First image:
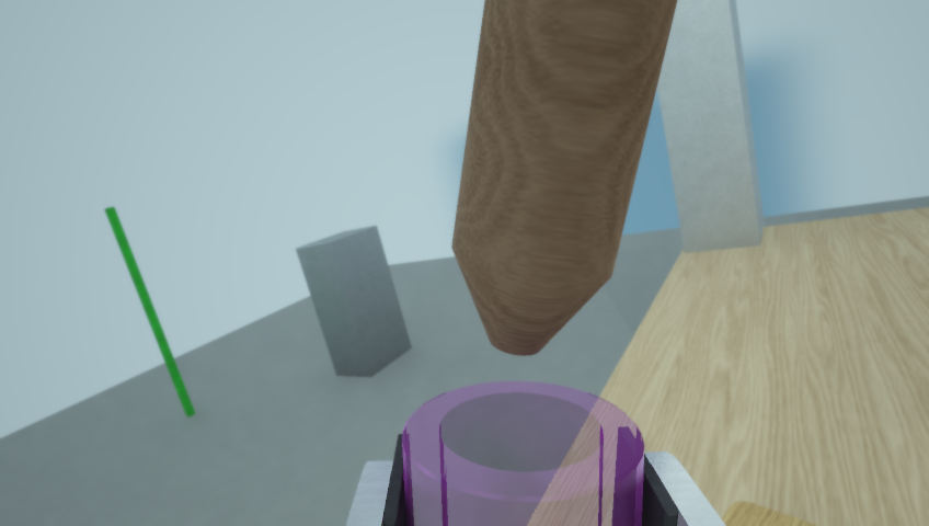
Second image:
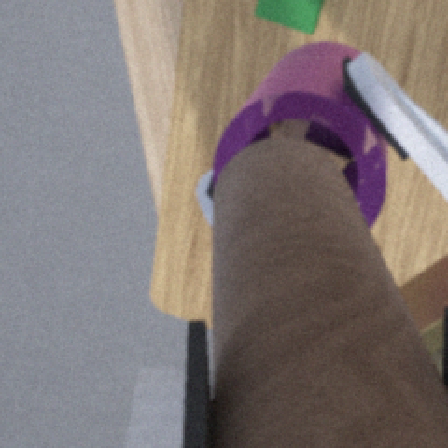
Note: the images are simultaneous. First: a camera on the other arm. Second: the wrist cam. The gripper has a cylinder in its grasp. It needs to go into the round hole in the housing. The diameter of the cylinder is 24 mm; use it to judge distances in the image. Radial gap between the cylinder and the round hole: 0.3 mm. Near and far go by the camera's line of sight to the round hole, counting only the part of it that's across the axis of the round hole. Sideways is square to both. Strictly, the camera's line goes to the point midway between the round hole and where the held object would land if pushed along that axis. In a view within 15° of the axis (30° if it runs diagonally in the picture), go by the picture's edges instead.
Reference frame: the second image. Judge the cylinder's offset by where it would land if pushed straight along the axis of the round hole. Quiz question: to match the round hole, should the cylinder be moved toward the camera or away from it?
Away from it
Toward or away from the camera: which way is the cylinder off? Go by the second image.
Toward the camera
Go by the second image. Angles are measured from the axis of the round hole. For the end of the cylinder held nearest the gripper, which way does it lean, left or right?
right
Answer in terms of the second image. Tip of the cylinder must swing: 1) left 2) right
2
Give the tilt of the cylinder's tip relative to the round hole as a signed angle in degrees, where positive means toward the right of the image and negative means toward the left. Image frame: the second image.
-11.5°
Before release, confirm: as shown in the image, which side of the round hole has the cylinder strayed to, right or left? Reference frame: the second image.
Left
